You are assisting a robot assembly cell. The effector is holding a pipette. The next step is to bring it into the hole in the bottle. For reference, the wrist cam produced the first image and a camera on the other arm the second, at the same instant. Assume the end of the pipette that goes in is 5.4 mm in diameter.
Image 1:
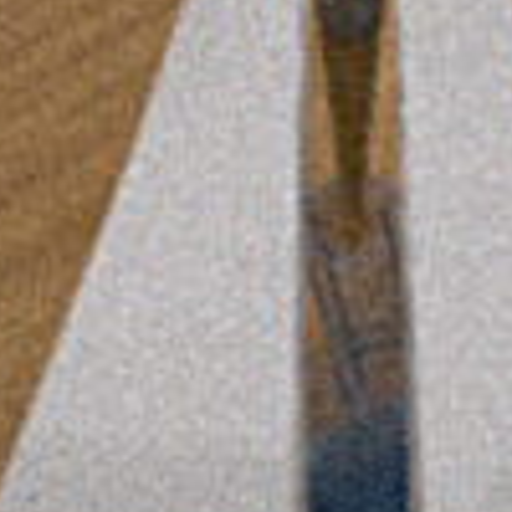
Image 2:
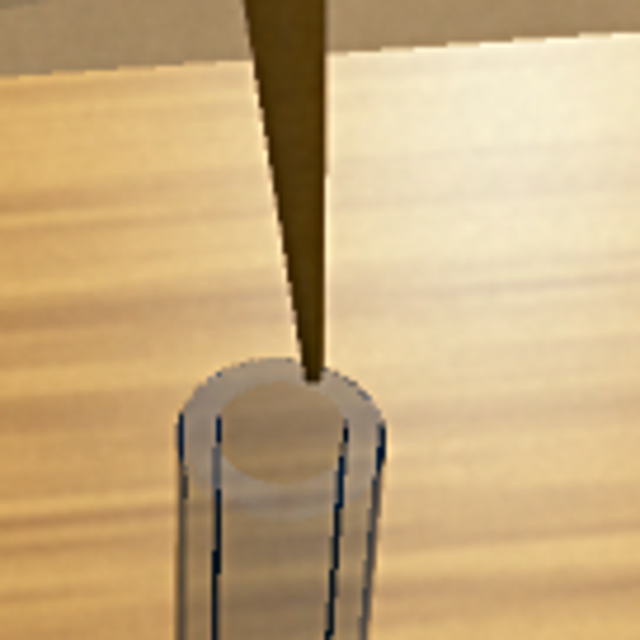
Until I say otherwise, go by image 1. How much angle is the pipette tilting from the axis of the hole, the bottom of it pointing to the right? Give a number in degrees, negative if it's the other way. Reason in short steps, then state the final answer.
Bottom at [353, 247]
30 mm back along its center line: [350, 73]
If it were straight, that would be at [314, 75]
The difference has a component of 36.3 px to the right
At about 11.92 px/mm, that's 36.3 / 11.92 = 3.0 mm
Its upper end leans asin(3.0 / 30) = 6° that way, so its bottom points to the left
Final answer: -6

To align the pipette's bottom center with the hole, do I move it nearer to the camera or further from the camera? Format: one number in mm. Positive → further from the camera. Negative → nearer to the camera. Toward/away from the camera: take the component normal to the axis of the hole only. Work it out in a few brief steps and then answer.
Image 1: bottom at [353, 247], hole at [351, 218]
Image 2: bottom at [313, 376], hole at [281, 432]
Let g be the gap along the axis, d the offset away from image 1's camera, and s the offset to the right in image 1
s ≈ -0.4 mm
In image 1 it looks -3.0 mm out along the axis: 0.53 g + 0.85 d = -3.0
In image 2 it looks 3.1 mm out along the axis: 0.64 g - 0.73 d + 0.23 s = 3.1
Solving: g = 0.6 mm, d = -3.9 mm
Final answer: 3.9
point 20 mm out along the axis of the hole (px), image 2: [294, 168]
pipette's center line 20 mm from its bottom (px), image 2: [292, 99]
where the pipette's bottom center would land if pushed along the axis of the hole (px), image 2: [313, 383]
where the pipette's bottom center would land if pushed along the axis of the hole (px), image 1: [354, 250]

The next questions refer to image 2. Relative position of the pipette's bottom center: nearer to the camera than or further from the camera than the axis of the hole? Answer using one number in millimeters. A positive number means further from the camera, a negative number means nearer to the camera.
3.6

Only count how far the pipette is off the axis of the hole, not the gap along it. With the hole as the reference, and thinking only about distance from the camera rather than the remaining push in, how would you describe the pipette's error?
Further from the camera than the target

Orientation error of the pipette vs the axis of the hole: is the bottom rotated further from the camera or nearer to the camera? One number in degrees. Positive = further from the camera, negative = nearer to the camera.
-2

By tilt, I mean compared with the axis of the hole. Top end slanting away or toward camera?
away
